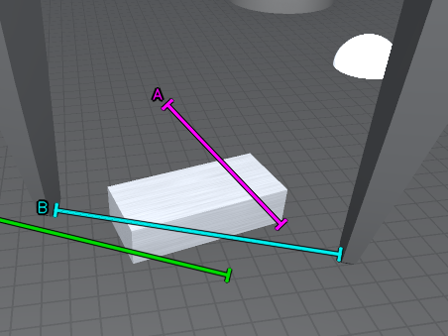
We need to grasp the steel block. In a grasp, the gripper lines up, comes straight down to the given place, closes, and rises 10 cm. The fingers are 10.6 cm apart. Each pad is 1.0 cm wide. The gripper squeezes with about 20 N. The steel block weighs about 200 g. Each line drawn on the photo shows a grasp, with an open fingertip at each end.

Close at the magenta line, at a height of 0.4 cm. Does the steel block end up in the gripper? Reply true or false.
false
